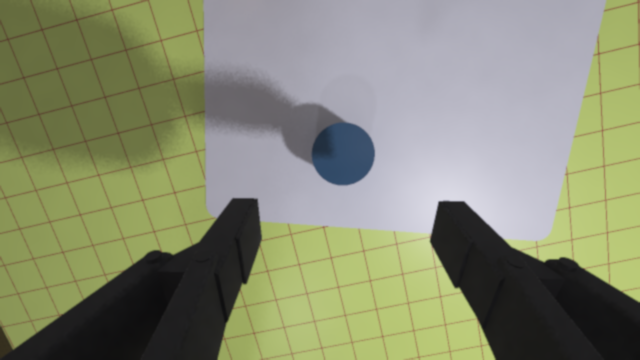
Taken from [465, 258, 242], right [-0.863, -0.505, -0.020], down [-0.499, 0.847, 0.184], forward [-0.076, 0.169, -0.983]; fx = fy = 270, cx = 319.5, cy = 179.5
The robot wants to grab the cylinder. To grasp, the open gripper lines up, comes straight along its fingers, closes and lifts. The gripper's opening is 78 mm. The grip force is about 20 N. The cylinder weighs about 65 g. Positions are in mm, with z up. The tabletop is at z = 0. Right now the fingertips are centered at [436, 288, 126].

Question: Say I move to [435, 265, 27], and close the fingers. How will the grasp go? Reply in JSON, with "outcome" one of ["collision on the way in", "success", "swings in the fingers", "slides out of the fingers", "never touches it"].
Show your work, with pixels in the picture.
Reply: Open fingertips: [304, 155] and [402, 157]
Their height above the table: 27 mm
Way in: clear.
The fingers overlap it by 18 mm from their tips.
Width at the pads: 46 mm
Once gripped, the pads press on it head-on.
Weight: about 65 g
Center of mass: [341, 152]
The pads can hold that.
Answer: {"outcome": "success"}

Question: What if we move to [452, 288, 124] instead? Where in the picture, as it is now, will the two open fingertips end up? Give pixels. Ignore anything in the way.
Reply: [231, 201] and [403, 203]

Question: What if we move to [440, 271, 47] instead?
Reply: [292, 163] and [400, 164]

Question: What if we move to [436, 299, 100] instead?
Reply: [261, 221] and [402, 223]

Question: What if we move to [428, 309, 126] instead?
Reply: [255, 266] and [422, 269]

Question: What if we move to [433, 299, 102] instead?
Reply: [265, 225] and [408, 227]

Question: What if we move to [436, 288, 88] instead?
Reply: [275, 198] and [408, 200]

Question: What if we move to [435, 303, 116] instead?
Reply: [252, 239] and [409, 242]

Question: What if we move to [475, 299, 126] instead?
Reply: [173, 197] and [347, 200]
